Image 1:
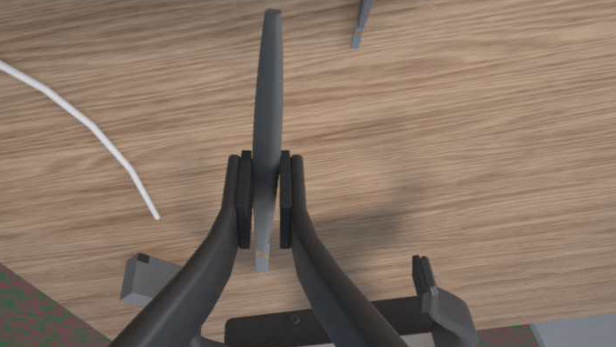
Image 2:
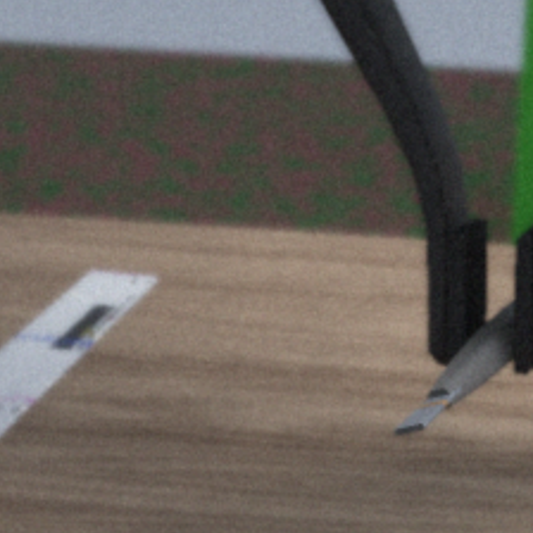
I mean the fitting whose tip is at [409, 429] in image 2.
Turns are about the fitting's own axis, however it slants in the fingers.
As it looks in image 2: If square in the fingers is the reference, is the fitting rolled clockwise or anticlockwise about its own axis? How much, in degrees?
18° anticlockwise

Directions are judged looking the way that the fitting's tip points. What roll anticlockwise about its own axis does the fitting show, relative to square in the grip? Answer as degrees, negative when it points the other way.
-18

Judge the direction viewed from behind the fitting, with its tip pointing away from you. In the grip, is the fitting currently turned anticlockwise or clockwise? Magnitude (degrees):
18° clockwise

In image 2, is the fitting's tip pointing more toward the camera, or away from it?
toward
